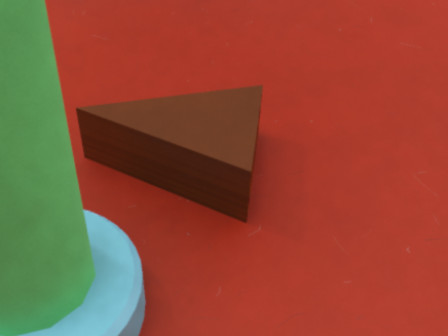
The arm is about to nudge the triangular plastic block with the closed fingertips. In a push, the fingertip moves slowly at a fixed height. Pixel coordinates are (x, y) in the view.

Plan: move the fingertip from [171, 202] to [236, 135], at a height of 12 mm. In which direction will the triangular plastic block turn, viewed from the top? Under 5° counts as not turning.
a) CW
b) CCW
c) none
b
